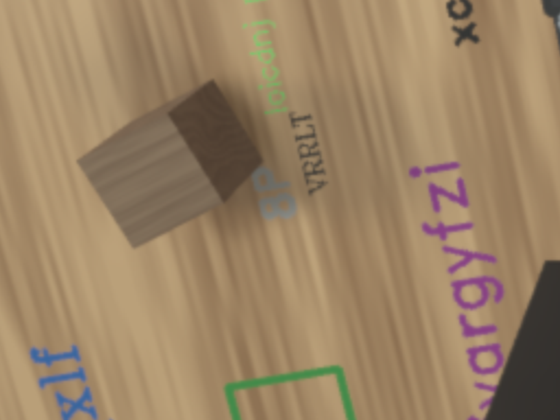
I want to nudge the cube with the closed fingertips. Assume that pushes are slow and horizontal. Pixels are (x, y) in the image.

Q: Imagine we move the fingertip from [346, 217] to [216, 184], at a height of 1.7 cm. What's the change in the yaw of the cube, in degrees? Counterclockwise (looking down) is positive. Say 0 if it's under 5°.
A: 0
